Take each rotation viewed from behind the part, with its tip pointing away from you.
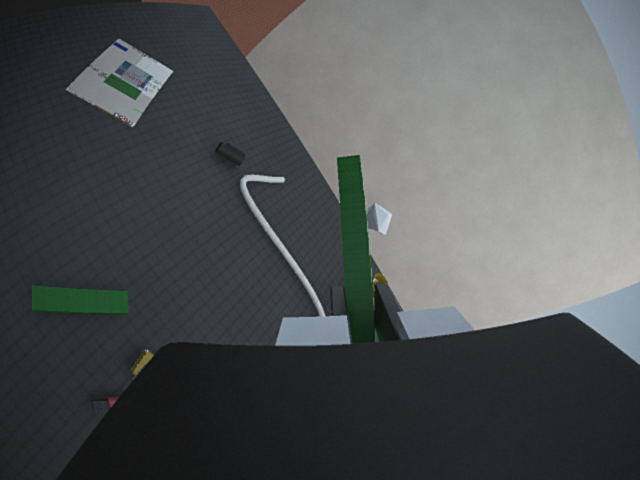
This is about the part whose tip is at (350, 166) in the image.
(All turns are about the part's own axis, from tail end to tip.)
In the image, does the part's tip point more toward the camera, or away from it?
Away

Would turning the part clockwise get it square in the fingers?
Yes
